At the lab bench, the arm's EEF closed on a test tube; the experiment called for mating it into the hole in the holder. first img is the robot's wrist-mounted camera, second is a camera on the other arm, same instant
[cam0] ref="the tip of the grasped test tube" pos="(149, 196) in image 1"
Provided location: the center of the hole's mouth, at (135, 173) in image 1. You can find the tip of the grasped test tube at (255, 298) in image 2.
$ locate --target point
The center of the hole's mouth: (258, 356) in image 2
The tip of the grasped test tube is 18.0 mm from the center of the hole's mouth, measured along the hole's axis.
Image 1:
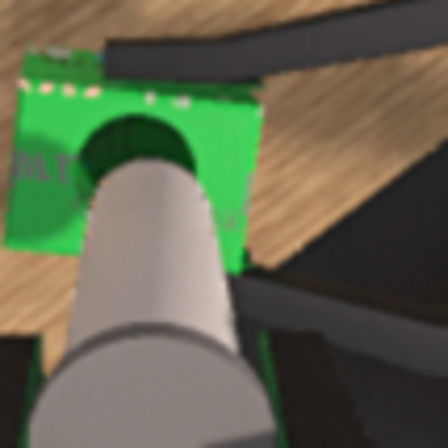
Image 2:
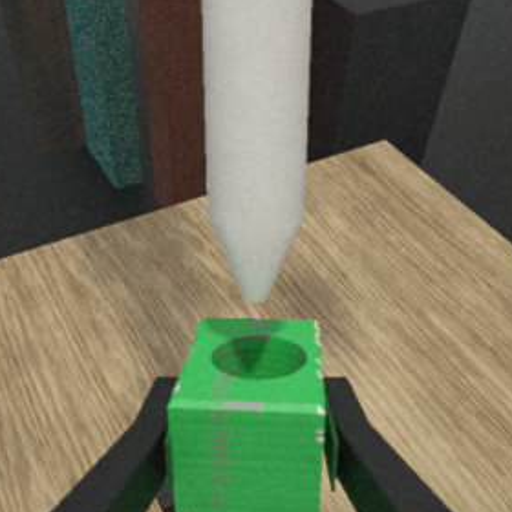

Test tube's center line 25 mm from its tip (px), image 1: (149, 226)
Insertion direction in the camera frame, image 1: [-0.03, -0.25, 0.97]
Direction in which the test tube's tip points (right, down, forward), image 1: [0.03, -0.24, 0.97]
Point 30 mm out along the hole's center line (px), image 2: (259, 252)
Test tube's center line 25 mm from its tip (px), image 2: (256, 202)
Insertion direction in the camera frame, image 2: [0.00, 0.90, 0.43]
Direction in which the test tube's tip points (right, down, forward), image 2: [0.00, 0.93, 0.38]
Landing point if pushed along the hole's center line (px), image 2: (255, 359)
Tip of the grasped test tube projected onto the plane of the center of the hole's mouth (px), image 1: (144, 178)
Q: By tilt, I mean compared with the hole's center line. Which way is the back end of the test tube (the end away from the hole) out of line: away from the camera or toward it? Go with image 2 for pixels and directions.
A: Away from the camera
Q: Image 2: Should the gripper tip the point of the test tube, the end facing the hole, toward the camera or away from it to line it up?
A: Away from it
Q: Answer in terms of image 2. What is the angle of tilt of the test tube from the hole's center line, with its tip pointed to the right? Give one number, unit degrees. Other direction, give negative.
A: 0
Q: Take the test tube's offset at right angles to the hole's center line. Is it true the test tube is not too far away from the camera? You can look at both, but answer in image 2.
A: Yes
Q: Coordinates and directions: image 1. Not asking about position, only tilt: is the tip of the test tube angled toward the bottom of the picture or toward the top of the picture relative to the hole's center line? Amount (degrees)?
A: 0°
